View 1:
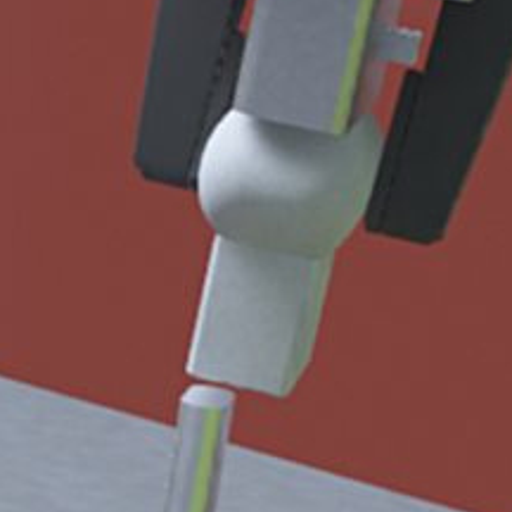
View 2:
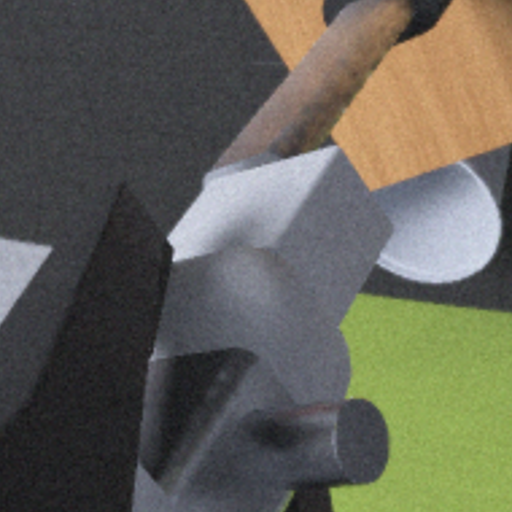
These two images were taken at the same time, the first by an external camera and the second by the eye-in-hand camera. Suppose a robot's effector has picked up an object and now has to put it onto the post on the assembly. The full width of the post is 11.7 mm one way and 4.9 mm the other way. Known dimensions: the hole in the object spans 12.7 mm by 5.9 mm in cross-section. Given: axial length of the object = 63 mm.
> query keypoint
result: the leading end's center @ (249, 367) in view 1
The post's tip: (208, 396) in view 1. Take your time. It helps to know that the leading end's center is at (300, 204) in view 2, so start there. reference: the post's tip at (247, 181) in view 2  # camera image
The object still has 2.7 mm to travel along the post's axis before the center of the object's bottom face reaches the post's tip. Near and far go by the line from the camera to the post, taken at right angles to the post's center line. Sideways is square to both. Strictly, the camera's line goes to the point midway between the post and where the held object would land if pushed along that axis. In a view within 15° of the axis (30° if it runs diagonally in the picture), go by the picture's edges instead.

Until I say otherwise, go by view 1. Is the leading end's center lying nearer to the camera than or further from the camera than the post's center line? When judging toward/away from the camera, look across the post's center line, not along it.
Further

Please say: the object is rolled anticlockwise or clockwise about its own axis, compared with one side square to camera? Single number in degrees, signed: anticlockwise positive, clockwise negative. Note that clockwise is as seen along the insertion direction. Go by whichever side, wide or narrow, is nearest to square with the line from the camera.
-6.4

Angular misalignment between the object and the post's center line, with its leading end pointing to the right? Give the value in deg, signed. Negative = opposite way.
-3.0

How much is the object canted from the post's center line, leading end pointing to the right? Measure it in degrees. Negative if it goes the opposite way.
-3.0

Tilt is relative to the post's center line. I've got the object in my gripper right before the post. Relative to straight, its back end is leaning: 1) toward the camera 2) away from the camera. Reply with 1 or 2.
1
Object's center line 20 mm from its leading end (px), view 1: (289, 190)
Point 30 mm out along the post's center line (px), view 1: (254, 117)
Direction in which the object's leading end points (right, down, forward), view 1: [-0.17, 0.91, 0.37]
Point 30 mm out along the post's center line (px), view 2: (105, 364)
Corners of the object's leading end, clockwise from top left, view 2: (207, 179), (340, 142), (398, 230), (264, 259)
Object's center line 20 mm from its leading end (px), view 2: (209, 340)
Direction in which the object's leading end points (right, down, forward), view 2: [0.40, -0.52, 0.76]
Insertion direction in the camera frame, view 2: [0.37, -0.45, 0.81]
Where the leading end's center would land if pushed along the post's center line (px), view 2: (310, 190)
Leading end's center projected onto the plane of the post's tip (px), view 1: (245, 391)

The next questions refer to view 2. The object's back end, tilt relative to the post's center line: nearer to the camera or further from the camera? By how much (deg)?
5.3° further
